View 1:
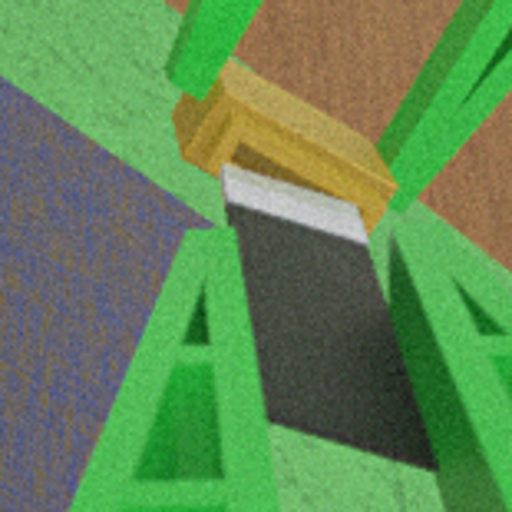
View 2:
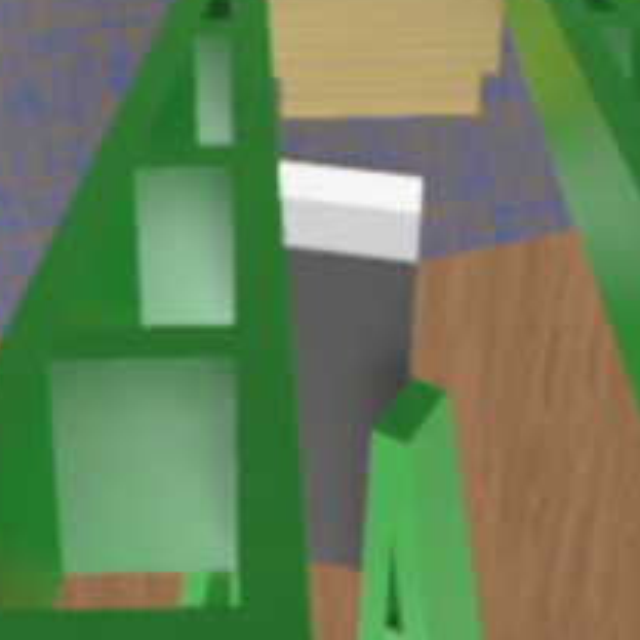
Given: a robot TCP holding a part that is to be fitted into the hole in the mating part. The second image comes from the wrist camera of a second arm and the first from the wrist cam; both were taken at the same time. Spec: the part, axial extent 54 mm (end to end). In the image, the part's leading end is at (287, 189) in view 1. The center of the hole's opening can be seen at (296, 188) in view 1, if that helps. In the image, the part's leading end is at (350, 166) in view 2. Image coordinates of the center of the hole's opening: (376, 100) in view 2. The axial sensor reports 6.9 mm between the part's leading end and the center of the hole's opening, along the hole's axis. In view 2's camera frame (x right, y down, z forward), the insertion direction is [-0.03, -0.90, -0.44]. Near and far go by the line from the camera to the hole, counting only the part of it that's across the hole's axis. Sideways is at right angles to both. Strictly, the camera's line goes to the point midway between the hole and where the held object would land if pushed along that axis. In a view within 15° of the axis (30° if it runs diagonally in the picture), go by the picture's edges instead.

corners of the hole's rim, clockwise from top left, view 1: (239, 143), (364, 213), (352, 231), (228, 162)
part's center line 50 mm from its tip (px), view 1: (341, 416)
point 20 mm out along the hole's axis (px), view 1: (323, 252)
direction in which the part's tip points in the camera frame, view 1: [0.01, -0.35, 0.94]
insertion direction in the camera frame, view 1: [-0.03, -0.31, 0.95]
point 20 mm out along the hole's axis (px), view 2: (373, 272)
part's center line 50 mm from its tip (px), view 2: (337, 537)
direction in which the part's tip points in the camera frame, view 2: [-0.01, -0.88, -0.48]
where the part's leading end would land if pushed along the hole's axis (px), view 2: (350, 105)
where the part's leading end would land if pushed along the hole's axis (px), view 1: (279, 169)

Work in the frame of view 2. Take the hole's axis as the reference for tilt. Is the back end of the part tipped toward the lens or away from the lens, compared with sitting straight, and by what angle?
Away from the lens, 2.8°

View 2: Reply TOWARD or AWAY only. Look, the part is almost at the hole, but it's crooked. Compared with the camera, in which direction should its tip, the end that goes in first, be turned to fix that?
AWAY

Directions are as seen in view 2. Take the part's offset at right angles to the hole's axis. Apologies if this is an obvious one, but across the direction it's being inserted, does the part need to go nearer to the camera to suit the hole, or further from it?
further

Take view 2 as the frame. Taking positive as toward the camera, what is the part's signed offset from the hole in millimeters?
+1.0 mm

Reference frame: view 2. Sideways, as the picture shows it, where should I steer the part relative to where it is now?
Further right

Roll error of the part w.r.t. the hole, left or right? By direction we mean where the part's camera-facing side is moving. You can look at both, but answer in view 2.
left

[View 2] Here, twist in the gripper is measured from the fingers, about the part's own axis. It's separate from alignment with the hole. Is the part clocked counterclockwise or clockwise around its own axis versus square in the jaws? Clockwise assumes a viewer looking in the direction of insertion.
clockwise

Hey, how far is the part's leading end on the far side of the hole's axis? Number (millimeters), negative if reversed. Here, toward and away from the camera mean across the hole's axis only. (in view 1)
-2.5

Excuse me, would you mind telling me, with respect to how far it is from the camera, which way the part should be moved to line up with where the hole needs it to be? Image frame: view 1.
Farther from the camera
